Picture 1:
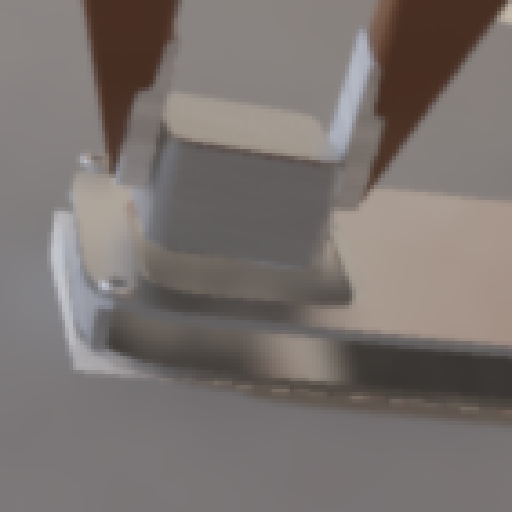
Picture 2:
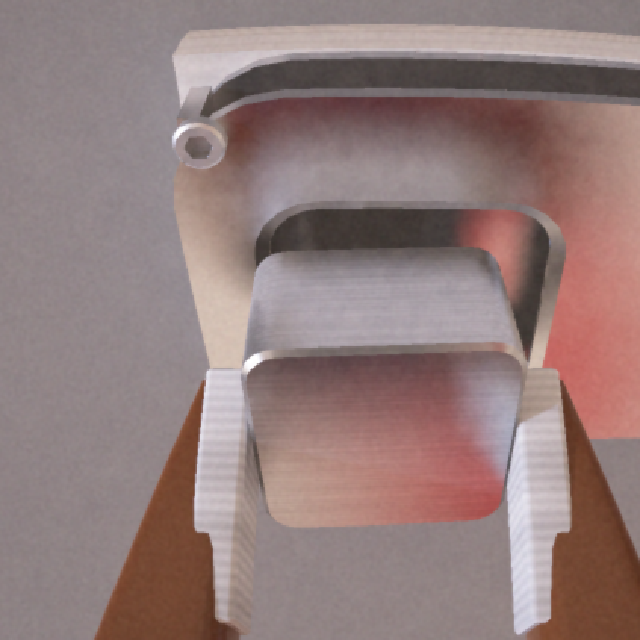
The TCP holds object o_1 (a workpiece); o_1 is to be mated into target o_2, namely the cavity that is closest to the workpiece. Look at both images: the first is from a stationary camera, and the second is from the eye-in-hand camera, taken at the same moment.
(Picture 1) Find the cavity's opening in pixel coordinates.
(243, 247)
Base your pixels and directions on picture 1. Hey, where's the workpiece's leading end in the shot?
(223, 230)
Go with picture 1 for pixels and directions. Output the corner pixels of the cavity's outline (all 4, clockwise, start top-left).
(132, 194), (325, 215), (363, 305), (151, 284)
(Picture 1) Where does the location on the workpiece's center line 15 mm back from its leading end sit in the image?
(239, 158)
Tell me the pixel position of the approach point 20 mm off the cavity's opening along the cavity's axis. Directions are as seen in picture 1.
(261, 154)
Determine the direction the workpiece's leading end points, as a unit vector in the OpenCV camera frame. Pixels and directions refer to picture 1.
[-0.18, 0.94, 0.29]
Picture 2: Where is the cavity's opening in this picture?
(409, 320)
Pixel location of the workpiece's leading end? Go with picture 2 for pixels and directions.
(378, 342)
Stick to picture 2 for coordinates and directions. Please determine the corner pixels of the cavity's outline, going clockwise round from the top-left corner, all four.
(263, 214), (560, 215), (522, 404), (289, 404)
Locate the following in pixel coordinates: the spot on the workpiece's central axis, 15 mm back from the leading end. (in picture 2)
(382, 413)
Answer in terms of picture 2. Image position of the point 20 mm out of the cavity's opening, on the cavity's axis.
(412, 424)
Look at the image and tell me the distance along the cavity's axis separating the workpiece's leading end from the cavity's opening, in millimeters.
3.6
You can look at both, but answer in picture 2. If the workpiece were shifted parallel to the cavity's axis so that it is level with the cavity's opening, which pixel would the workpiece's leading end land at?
(378, 325)
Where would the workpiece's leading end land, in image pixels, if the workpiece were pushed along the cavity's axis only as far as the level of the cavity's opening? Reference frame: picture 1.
(220, 247)
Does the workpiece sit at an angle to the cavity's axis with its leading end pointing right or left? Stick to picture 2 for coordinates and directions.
Left
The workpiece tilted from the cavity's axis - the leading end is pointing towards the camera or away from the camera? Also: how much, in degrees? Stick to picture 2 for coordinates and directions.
6° away
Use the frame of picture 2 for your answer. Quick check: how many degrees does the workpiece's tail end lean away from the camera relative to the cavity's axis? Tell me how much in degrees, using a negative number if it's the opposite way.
-6
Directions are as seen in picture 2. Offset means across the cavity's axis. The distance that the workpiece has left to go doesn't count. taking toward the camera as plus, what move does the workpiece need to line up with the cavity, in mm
+0.9 mm
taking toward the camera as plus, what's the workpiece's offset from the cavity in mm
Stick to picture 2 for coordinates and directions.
-0.9 mm
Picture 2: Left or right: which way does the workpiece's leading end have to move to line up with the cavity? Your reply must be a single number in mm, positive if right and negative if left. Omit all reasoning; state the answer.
4.7
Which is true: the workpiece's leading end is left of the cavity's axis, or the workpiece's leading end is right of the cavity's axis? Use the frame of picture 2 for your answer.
Left
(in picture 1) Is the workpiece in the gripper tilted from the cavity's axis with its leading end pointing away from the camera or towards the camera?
Towards
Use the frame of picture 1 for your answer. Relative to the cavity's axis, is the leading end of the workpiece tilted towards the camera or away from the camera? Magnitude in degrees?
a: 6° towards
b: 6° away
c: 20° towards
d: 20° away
a
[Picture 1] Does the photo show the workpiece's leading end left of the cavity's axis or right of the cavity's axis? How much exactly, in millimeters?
4.4 mm left
